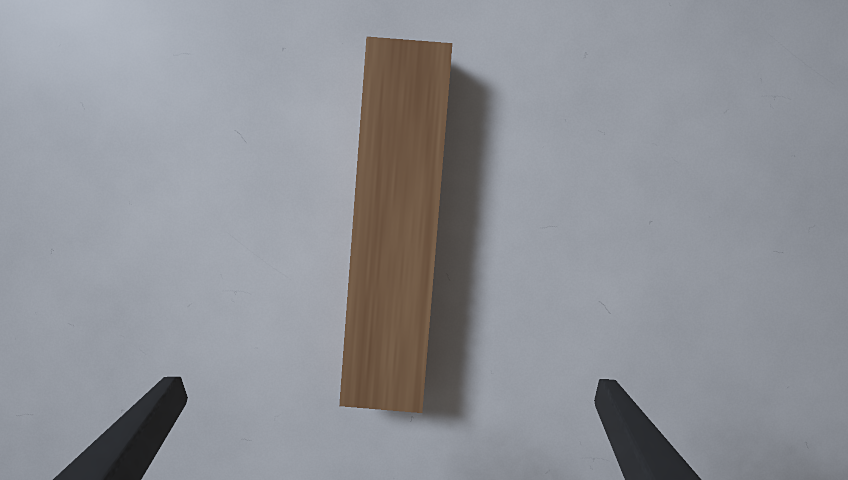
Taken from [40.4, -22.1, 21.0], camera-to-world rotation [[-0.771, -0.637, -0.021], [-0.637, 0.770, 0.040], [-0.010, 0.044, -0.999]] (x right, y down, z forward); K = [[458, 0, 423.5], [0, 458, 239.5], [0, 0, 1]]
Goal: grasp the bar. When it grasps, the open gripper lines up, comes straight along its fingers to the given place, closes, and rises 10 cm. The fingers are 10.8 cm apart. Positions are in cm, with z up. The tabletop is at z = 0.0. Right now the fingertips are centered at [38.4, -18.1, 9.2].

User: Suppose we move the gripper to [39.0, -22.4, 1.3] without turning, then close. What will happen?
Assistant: It's held firmly, and lifts cleanly.

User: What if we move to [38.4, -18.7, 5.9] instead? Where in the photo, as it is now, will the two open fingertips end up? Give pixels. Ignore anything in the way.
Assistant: [248, 337] and [572, 339]

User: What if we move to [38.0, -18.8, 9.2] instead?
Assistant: [212, 376] and [625, 379]

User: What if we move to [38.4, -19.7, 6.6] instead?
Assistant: [259, 319] and [600, 321]

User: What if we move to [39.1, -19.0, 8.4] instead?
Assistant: [198, 336] and [586, 338]

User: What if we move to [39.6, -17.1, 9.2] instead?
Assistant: [127, 386] and [537, 389]

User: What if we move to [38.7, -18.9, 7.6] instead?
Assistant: [223, 340] and [588, 342]

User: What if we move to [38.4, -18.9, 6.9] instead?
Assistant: [238, 341] and [587, 343]

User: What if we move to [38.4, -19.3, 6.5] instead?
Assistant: [251, 328] and [591, 330]
